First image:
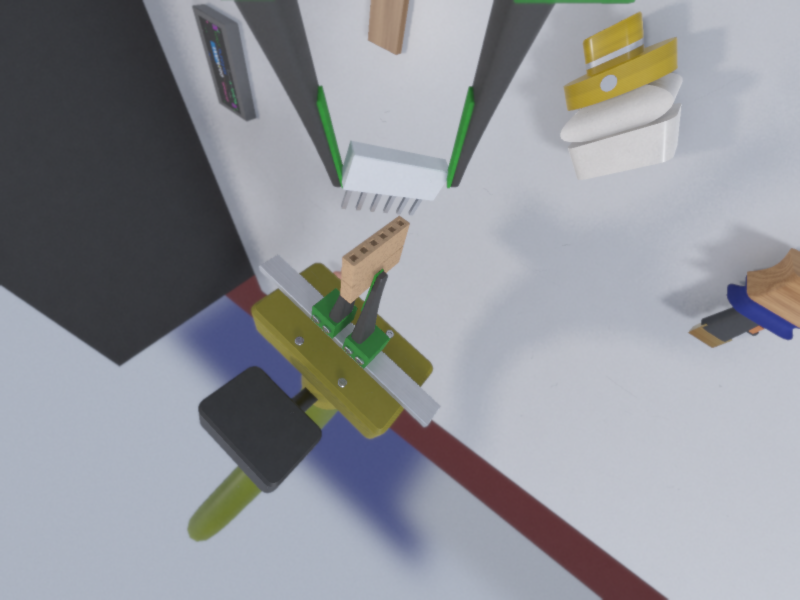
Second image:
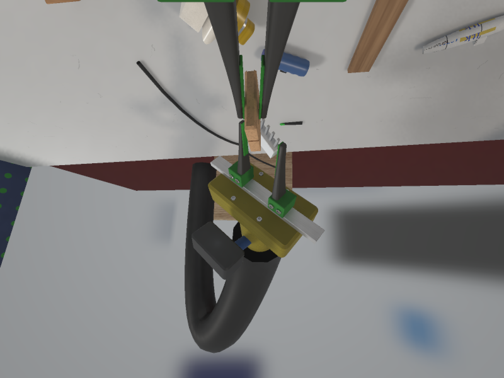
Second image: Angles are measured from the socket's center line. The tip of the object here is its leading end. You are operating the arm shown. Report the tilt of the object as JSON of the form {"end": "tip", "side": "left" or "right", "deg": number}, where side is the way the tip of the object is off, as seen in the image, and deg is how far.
{"end": "tip", "side": "right", "deg": 12}
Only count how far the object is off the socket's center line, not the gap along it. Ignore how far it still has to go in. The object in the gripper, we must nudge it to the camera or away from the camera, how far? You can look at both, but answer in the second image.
To the camera, 4.8 mm.
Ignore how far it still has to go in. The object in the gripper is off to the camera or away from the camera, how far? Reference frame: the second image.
Away from the camera, 4.8 mm.
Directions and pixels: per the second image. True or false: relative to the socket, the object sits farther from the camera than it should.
True
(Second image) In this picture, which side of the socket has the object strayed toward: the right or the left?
It has strayed toward the right.
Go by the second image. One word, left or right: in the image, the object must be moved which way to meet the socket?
left
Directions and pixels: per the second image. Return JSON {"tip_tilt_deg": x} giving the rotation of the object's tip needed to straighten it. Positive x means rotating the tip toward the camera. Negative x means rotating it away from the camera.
{"tip_tilt_deg": -5}
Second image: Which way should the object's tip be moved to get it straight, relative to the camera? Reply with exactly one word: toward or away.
away
